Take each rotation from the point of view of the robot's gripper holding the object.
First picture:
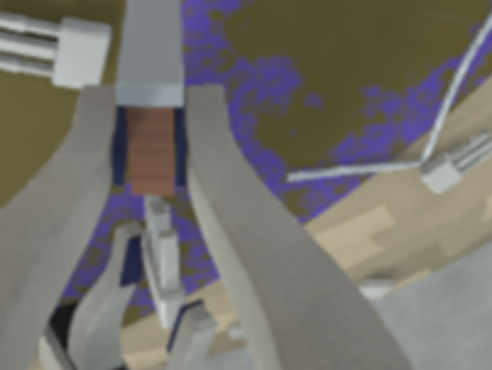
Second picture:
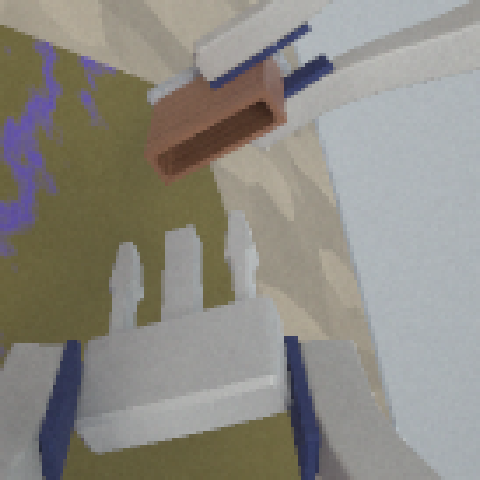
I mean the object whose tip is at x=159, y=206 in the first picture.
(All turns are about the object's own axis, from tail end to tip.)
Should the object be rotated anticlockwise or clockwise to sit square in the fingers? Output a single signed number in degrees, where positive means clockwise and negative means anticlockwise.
+18.1
